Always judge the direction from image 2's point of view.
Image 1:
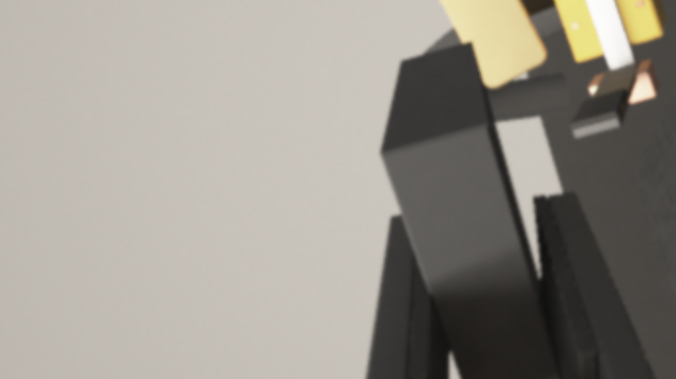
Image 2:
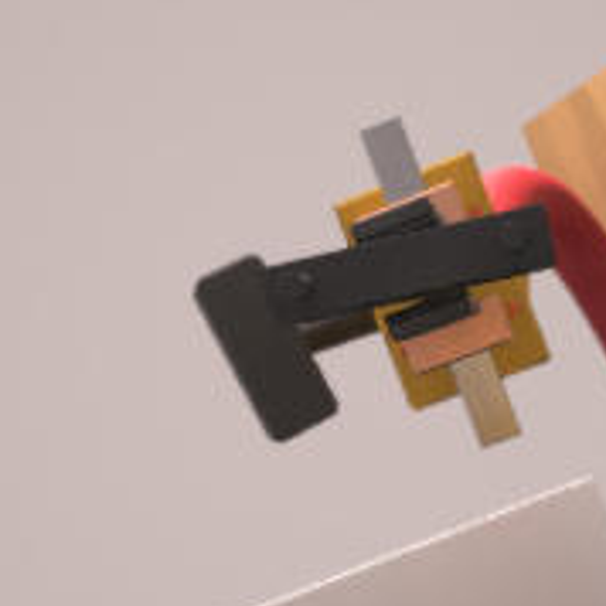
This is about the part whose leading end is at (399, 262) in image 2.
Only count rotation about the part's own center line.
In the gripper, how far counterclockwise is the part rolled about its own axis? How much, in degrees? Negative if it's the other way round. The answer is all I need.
-9
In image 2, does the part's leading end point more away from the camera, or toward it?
toward
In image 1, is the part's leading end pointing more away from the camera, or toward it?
away
